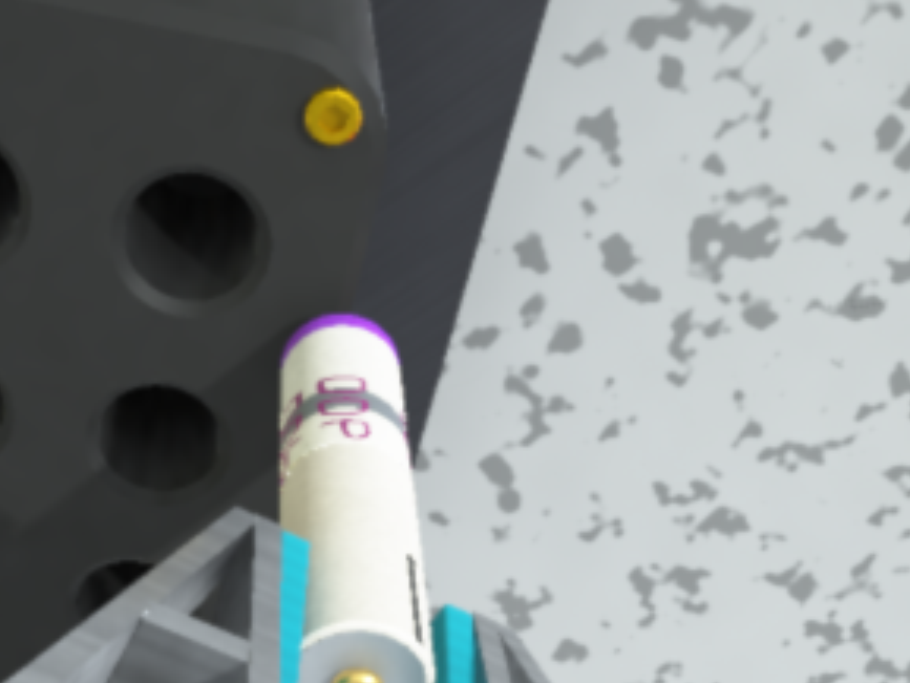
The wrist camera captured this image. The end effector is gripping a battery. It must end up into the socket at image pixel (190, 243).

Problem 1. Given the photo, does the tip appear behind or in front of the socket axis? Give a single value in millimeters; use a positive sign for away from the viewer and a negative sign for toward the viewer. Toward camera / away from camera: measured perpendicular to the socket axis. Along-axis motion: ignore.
10.2

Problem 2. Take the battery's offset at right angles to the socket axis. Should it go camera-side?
Yes.

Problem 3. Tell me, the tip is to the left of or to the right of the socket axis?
Right

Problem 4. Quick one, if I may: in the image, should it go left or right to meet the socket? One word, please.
left
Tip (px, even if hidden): (339, 365)
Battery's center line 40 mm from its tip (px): (354, 648)
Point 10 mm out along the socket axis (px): (184, 296)
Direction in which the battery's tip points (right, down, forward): [-0.01, -0.63, 0.78]
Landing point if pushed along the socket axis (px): (338, 354)
